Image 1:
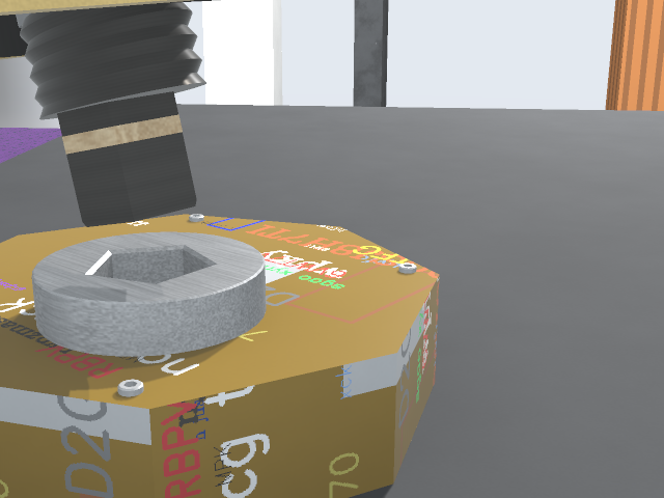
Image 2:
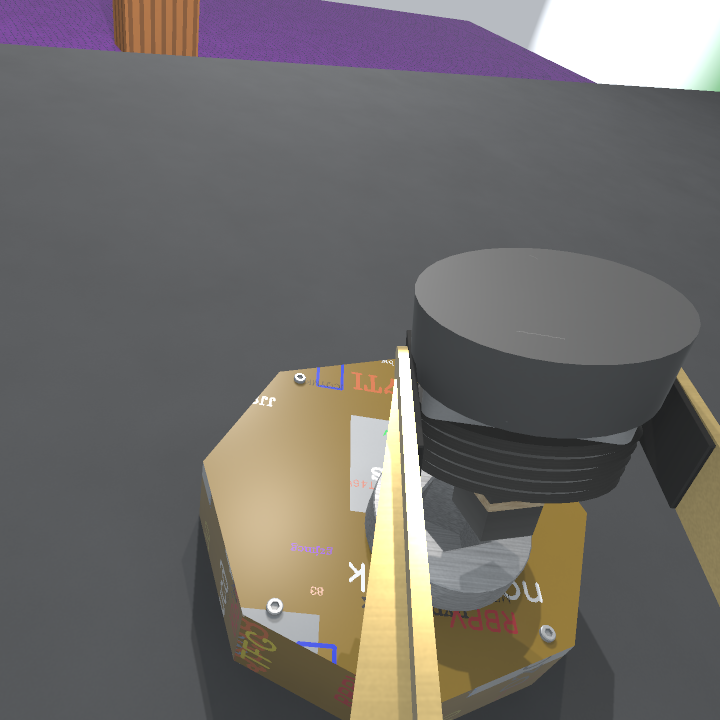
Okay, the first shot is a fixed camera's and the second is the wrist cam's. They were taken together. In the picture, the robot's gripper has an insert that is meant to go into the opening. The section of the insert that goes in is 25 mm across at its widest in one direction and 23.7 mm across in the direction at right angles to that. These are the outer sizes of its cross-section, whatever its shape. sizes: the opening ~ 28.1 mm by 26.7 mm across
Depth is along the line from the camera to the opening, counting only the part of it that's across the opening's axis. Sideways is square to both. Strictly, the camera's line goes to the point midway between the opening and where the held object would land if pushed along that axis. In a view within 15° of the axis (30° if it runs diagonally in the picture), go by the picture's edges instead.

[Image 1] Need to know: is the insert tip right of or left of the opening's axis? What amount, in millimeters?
left, 1.0 mm
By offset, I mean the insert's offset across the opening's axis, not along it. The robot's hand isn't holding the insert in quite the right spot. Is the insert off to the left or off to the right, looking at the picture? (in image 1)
It's off to the left.
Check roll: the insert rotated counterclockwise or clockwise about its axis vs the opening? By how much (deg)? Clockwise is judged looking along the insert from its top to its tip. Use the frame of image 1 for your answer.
clockwise, 11.0 deg
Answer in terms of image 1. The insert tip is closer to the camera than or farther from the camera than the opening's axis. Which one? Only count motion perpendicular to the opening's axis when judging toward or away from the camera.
closer
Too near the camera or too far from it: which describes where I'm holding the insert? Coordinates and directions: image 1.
Too near the camera.
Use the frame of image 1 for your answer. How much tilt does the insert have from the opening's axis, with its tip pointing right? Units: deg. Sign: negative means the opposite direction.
9.0
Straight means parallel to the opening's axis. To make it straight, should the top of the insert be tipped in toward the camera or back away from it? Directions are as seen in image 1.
It should be tipped 9.5 degrees in toward the camera.
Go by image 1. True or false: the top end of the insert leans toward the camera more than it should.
False
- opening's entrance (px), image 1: [150, 262]
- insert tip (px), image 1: [143, 214]
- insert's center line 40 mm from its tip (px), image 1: [102, 31]
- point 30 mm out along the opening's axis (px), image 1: [143, 136]
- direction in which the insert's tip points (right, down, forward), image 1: [0.18, 0.97, 0.16]
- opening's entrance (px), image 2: [453, 512]
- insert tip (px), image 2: [495, 509]
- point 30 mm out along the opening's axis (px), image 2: [487, 454]
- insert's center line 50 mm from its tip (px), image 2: [526, 392]
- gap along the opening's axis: 14.4 mm
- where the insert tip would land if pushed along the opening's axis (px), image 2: [478, 534]
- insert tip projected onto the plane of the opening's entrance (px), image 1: [147, 276]
